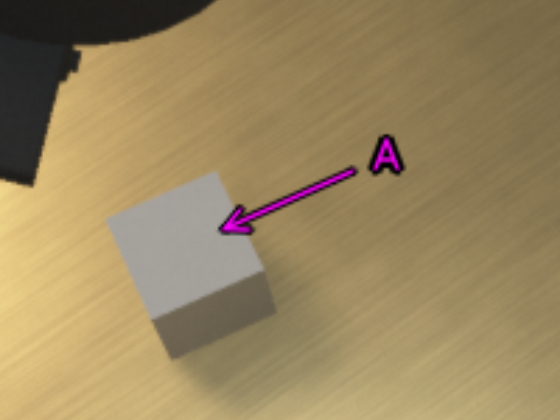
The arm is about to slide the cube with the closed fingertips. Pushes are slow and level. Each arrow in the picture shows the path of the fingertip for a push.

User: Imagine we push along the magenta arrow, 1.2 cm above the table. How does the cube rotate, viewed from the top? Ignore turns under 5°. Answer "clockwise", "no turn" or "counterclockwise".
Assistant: counterclockwise
